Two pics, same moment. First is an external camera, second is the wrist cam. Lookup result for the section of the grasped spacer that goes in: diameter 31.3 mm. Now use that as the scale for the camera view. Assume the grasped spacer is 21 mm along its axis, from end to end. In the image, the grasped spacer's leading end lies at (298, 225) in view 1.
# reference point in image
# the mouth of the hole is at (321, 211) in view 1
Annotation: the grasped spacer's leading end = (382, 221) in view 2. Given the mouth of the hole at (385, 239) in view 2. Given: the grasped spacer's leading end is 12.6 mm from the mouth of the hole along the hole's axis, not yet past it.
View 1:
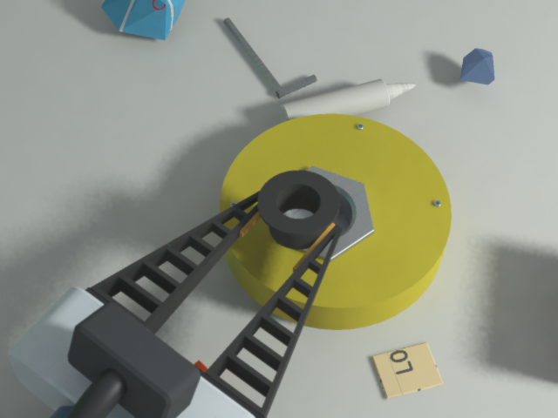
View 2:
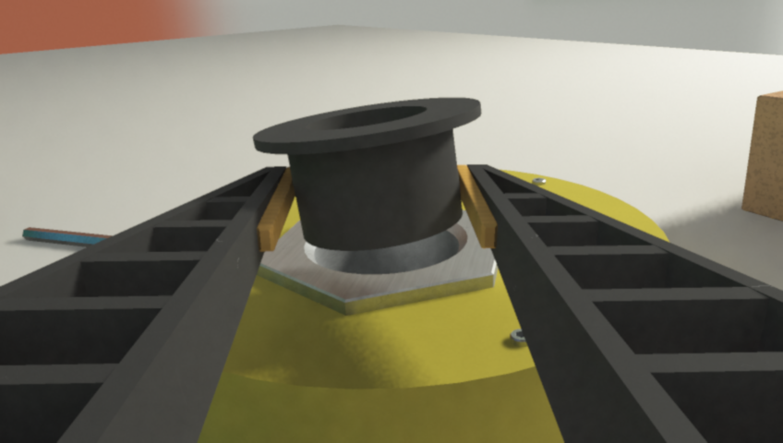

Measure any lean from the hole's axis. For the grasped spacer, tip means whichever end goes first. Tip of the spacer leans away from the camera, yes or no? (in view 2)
No

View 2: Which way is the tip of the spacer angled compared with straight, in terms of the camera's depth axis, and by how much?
Toward the camera, 4°

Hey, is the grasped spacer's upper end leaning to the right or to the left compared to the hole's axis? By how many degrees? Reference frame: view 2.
left, 4 deg

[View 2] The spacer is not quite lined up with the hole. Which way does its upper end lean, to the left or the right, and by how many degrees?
To the left, 4°

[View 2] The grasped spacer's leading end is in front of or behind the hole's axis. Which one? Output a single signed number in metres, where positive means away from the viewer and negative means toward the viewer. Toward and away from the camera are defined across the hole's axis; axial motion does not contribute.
-0.022

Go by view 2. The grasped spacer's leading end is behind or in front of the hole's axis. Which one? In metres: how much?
in front, 0.022 m
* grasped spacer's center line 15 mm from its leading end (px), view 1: (298, 208)
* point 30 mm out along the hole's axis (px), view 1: (324, 179)
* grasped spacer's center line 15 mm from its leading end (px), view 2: (371, 146)
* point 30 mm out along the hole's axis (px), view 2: (376, 112)
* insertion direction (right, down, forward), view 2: [0.07, 0.93, 0.35]
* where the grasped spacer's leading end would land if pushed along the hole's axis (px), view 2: (387, 279)
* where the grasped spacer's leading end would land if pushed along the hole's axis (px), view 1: (297, 238)

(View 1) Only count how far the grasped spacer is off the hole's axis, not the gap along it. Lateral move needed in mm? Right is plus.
12 mm

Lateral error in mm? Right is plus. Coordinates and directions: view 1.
-12 mm
